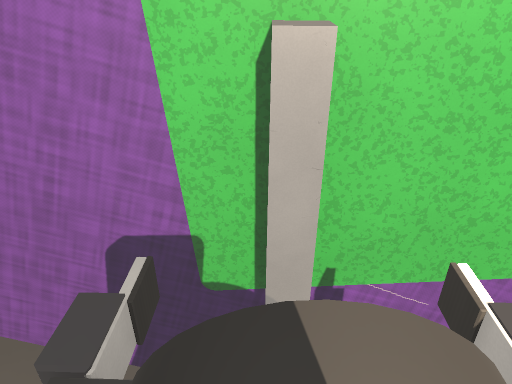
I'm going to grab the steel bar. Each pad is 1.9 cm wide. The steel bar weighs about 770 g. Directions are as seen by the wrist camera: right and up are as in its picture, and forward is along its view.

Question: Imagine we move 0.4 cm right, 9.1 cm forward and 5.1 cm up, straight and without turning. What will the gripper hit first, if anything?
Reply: The table

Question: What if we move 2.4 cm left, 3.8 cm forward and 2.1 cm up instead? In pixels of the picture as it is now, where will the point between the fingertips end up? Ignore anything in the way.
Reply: [235, 212]

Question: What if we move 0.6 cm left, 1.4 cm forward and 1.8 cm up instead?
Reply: [277, 224]
